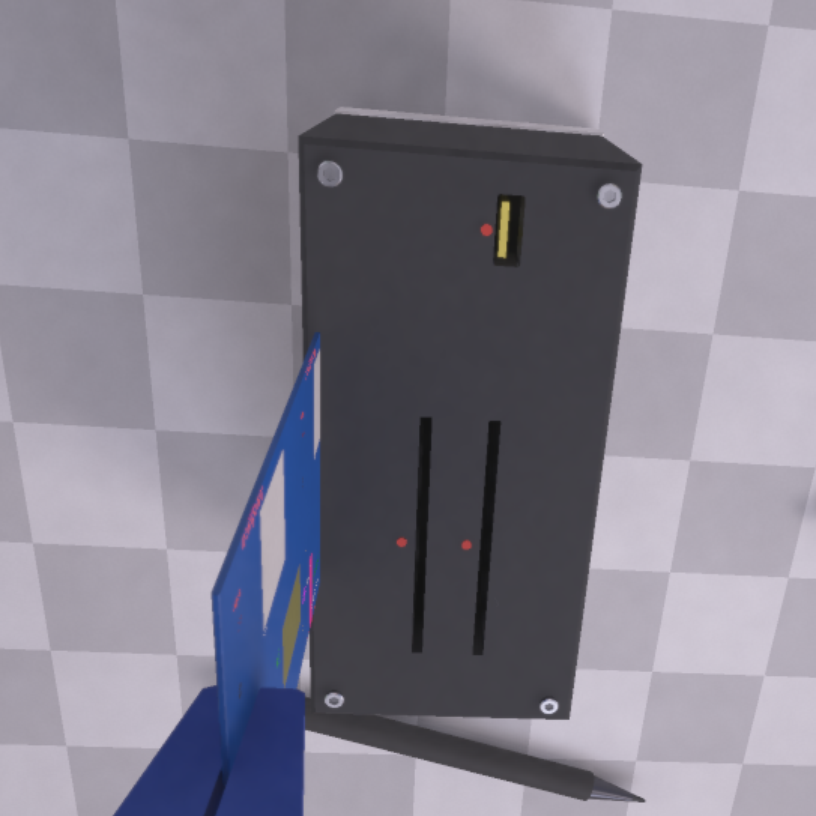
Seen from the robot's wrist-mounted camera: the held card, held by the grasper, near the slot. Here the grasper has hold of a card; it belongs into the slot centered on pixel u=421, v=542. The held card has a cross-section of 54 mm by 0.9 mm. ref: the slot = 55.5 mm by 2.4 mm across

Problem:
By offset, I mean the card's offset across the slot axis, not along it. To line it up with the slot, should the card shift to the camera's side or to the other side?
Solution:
the other side

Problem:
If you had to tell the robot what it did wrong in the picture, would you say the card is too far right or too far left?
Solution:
I'd say it's too far left.

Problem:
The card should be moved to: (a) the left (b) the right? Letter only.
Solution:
b

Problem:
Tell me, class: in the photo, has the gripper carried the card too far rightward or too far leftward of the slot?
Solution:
It has carried it too far leftward.
